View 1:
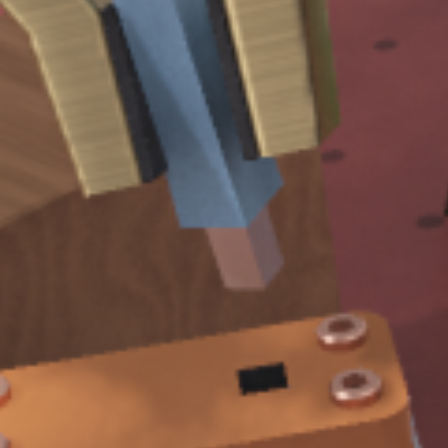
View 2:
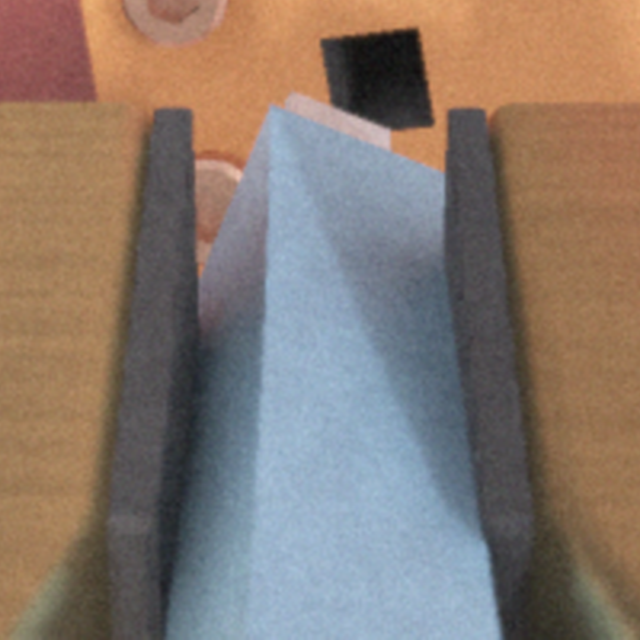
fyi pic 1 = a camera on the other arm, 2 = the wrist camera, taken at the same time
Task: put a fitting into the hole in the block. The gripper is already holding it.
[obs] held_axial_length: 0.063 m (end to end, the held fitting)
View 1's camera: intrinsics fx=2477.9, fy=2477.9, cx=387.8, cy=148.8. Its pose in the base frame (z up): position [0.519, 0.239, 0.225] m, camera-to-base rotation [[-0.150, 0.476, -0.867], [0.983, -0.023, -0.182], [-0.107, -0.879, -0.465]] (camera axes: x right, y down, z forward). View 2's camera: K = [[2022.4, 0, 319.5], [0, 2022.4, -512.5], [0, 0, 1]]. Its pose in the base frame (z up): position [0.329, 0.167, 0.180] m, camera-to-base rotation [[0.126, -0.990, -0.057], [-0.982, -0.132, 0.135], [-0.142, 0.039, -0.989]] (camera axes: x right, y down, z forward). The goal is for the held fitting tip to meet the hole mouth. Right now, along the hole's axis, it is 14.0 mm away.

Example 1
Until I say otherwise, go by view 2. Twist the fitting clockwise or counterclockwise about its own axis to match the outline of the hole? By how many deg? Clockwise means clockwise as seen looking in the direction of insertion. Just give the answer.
Counterclockwise, 32°
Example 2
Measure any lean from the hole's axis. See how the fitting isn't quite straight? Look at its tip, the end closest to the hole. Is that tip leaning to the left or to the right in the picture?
Left
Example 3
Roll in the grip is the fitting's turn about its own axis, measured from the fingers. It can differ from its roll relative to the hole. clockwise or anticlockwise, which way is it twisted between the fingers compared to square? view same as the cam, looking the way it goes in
clockwise
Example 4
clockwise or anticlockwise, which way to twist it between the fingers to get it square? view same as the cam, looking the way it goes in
anticlockwise
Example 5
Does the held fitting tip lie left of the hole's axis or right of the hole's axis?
Left
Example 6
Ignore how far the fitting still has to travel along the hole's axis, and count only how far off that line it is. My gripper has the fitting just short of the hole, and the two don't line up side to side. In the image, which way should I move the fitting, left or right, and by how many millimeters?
Right, 1 mm
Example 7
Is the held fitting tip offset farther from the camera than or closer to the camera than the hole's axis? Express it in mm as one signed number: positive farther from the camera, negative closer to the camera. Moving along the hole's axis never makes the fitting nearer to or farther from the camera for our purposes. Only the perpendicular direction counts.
-1
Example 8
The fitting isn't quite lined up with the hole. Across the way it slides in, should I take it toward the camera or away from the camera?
away
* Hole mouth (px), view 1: (262, 378)
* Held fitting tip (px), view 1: (255, 276)
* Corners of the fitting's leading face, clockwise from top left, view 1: (245, 264), (284, 264), (265, 289), (225, 288)
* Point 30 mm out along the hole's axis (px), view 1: (226, 144)
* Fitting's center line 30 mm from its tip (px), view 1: (177, 34)
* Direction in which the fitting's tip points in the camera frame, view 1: [0.25, 0.86, 0.44]
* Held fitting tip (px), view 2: (320, 157)
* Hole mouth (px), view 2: (377, 82)
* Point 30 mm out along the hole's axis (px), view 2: (289, 338)
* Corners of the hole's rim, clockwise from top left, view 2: (319, 38), (419, 26), (435, 126), (336, 138)
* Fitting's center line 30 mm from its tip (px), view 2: (320, 518)
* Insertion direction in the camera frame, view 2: [0.14, -0.04, 0.99]
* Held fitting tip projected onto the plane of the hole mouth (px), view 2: (357, 61)
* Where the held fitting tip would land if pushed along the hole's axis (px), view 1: (271, 383)
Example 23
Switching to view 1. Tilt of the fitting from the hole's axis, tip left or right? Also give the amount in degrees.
Right, 8°
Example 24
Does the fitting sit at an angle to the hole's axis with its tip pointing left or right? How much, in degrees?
Right, 8°
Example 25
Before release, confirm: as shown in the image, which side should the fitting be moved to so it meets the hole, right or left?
Left
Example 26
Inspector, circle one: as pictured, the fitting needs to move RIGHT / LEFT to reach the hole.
Left
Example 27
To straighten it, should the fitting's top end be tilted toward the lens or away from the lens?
Toward the lens, 2 degrees.
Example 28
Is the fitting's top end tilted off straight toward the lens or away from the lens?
Away from the lens, 2 degrees.
